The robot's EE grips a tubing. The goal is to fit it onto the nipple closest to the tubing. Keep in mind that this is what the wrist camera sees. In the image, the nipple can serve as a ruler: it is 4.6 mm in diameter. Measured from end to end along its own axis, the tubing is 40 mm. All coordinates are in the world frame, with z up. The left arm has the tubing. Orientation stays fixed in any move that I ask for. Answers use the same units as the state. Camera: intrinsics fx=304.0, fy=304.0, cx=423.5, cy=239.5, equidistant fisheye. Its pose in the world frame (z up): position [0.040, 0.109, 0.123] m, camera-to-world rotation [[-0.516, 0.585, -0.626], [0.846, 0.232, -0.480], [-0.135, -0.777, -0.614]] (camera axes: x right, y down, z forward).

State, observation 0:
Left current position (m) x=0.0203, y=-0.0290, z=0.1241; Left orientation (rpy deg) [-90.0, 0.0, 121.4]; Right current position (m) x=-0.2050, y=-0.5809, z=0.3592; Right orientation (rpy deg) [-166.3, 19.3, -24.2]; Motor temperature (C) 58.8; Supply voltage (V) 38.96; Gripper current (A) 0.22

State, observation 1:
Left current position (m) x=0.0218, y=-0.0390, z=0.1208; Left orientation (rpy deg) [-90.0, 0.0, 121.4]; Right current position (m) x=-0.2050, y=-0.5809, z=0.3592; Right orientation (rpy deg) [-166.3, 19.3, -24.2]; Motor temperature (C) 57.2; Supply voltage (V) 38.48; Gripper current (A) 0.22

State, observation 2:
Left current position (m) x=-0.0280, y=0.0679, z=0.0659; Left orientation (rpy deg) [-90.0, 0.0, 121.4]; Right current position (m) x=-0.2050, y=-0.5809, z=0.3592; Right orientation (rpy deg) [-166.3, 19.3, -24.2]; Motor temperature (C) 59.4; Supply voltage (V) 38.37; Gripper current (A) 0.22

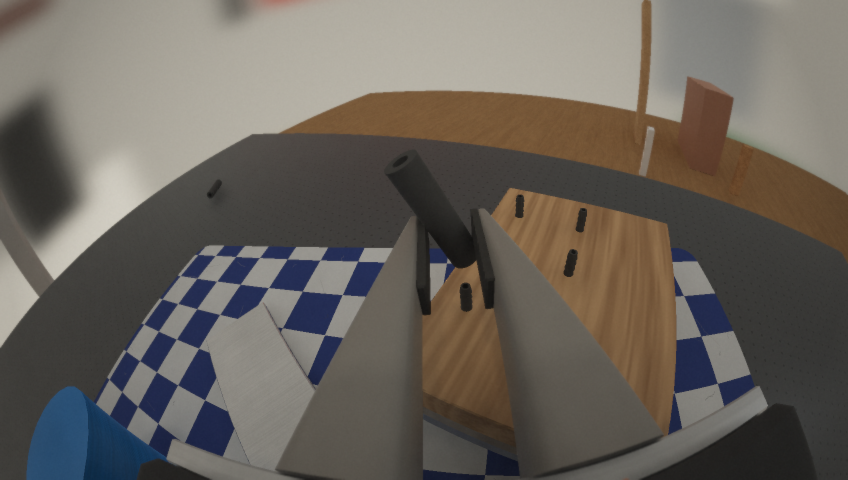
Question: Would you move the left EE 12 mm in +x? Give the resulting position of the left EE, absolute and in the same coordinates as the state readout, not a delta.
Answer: x=-0.0160, y=0.0679, z=0.0659
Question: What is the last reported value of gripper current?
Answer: 0.22 A
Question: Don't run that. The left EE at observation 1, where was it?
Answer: x=0.0218, y=-0.0390, z=0.1208
